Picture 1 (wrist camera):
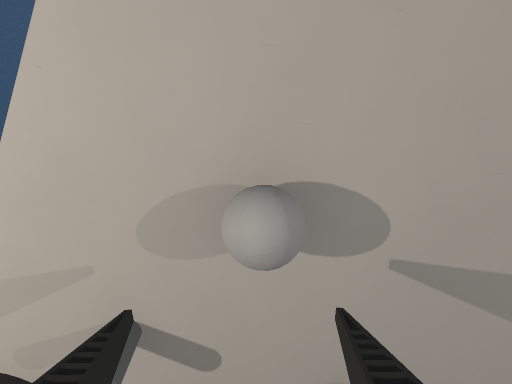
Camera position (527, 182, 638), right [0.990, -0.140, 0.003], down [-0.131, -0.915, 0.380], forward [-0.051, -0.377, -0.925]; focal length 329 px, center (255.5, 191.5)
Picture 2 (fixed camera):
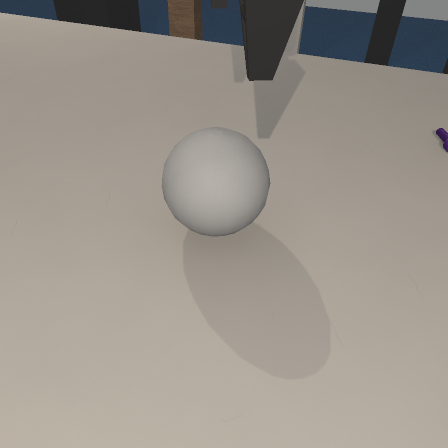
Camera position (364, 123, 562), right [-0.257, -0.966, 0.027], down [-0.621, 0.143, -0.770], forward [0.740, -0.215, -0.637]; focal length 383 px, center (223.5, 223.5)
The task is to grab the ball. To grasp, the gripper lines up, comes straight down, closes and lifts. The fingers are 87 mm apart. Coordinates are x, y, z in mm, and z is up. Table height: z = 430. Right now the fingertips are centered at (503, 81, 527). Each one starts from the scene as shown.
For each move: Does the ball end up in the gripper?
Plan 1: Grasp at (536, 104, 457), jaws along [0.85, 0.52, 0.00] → No.
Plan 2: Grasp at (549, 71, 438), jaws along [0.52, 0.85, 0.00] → No.
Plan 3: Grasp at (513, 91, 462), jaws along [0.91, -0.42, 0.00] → Yes.
